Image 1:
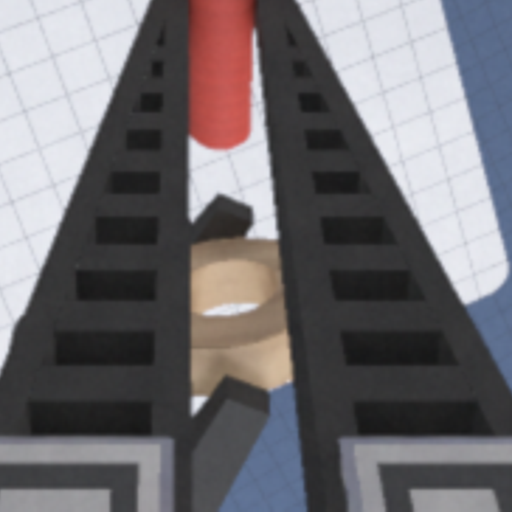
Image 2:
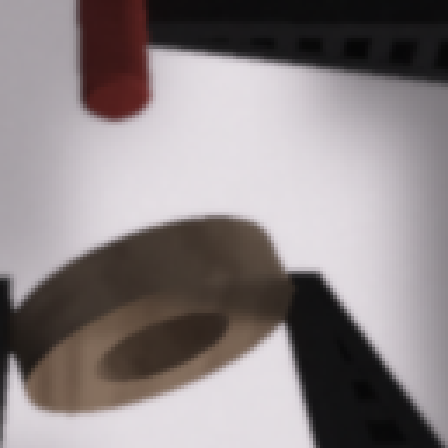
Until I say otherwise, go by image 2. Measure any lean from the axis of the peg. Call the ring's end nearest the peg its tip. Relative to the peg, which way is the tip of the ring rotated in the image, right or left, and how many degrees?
Left, 16 degrees
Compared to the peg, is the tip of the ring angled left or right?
Left.
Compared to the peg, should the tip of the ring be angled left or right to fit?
Right.
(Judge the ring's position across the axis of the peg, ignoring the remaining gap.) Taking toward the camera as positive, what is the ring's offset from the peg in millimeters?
-2 mm
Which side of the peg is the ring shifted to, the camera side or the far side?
The far side, 2 mm.
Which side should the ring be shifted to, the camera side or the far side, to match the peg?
The camera side, 2 mm.
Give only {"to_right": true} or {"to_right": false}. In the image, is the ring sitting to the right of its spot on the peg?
{"to_right": true}
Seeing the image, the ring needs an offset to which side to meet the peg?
The left
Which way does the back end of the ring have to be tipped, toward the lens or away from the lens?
Toward the lens
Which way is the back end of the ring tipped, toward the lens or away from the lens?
Away from the lens
